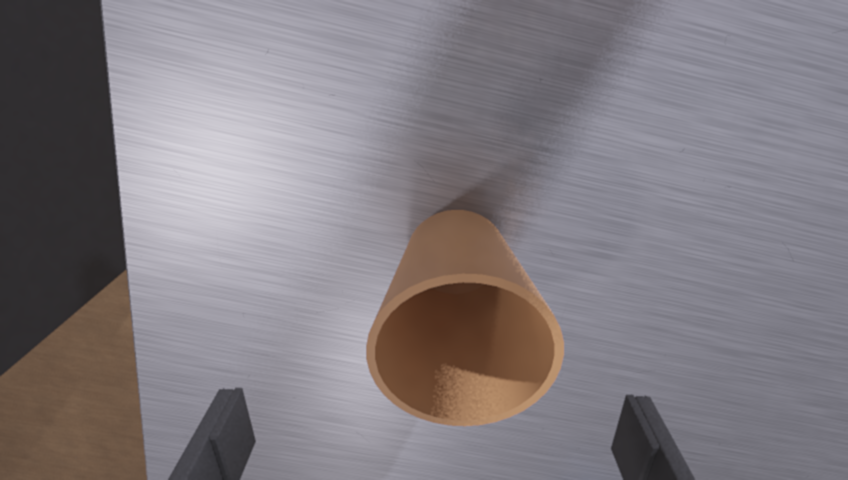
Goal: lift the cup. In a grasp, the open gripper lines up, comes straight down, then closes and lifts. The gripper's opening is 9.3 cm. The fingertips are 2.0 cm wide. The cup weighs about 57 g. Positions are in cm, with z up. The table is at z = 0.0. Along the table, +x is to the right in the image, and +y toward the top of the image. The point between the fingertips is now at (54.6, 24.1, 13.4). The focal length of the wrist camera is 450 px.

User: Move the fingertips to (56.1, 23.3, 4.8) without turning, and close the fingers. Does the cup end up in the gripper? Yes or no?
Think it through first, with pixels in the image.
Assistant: Open fingertips: (360, 269) and (577, 271)
Their height above the table: 4.8 cm
Way in: clear.
The fingers overlap it by 3.3 cm from their tips.
Width at the pads: 6.7 cm
Once gripped, the pads press on it about 5° from head-on.
Weight: about 57 g
Center of mass: (458, 294), 2.0 cm horizontally from the middle of where it's gripped
The pads can hold that.
Answer: Yes
